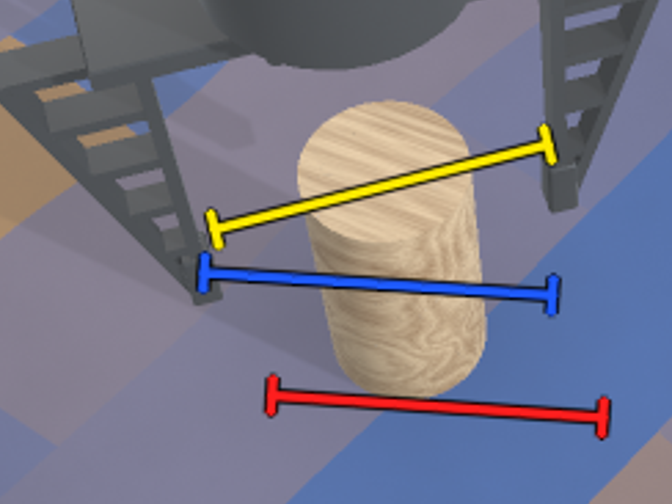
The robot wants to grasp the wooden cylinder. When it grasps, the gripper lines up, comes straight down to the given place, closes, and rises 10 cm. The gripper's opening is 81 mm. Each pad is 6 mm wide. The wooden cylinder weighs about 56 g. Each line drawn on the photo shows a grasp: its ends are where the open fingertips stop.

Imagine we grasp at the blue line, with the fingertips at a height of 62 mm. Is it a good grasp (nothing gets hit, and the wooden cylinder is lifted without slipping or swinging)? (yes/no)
no
